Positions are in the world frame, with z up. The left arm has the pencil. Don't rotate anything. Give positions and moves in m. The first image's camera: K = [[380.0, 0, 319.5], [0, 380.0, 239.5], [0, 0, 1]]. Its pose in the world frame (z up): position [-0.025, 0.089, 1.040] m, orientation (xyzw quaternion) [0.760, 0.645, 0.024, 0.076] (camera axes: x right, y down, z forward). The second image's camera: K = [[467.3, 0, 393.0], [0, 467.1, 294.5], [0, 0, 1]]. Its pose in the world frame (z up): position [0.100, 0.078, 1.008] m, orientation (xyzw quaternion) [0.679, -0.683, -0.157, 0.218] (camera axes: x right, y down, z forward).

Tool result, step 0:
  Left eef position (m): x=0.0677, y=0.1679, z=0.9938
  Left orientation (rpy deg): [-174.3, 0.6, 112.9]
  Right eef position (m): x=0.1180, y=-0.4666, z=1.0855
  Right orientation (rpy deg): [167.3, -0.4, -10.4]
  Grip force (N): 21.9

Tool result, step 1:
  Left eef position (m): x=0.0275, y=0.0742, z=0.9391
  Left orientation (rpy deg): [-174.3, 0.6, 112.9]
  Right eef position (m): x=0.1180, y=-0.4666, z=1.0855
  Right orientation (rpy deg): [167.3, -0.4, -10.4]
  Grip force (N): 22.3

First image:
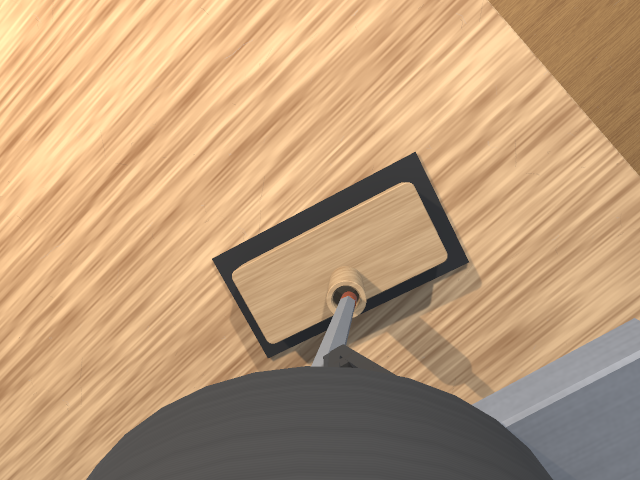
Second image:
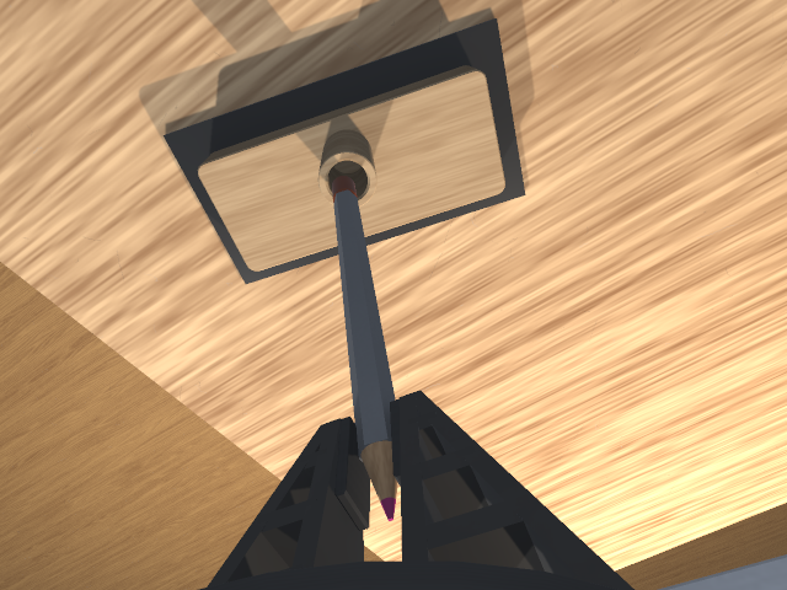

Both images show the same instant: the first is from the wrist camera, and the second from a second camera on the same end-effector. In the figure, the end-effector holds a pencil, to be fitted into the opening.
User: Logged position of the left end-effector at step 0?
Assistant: x=0.0677, y=0.1679, z=0.9938
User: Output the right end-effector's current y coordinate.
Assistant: -0.4666 m
